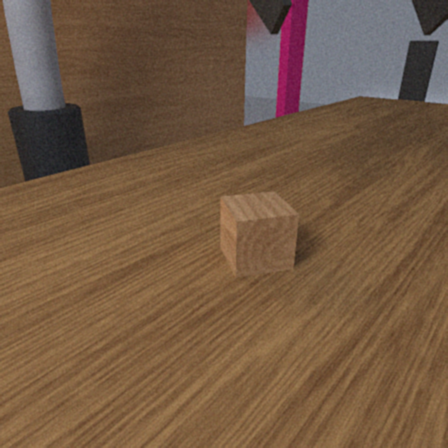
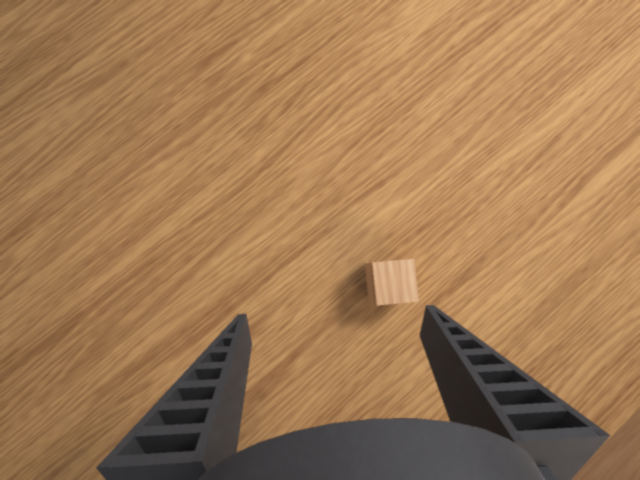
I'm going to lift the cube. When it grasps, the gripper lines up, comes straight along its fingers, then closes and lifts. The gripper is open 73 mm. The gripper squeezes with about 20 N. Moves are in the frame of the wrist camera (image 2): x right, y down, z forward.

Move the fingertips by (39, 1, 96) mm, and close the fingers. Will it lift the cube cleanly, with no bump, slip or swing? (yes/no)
yes

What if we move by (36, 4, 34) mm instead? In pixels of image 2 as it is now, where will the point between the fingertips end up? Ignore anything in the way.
(399, 313)
